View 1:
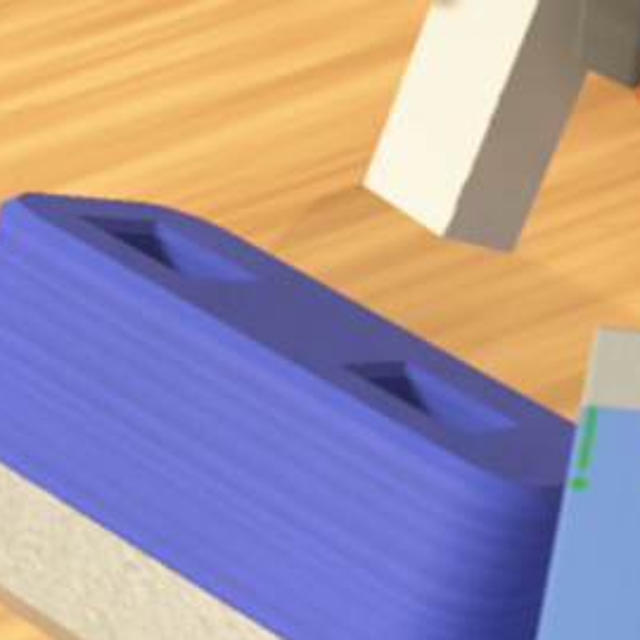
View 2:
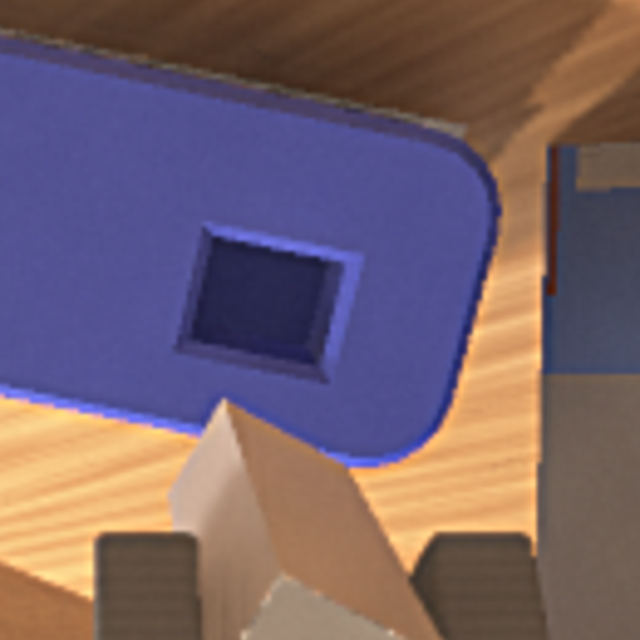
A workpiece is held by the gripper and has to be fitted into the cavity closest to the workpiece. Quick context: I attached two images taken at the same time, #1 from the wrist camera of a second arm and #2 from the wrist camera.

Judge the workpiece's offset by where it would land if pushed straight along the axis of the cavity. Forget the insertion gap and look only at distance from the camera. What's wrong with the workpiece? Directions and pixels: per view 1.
Too close to the camera.

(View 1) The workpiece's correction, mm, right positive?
6.9 mm

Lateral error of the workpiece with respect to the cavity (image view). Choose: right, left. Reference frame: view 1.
Left
